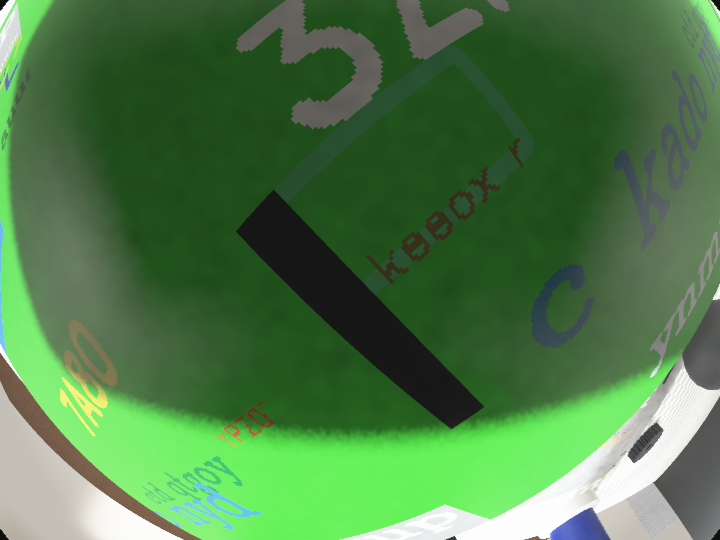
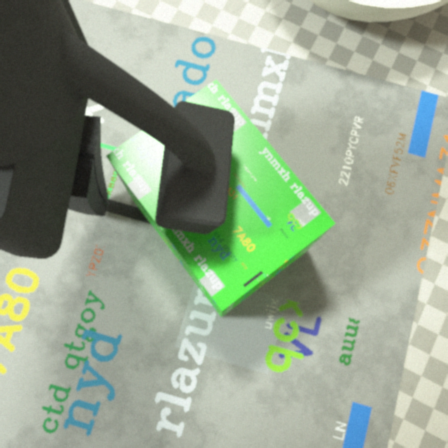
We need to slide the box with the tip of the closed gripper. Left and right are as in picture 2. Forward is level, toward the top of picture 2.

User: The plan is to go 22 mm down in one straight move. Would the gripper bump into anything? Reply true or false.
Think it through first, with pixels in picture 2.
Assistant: Path of the gripper's tip: (102, 205) to (109, 214)
Height above the table: 7 mm to -15 mm
After 7 mm, a finger hits the table at (109, 209).
Answer: true
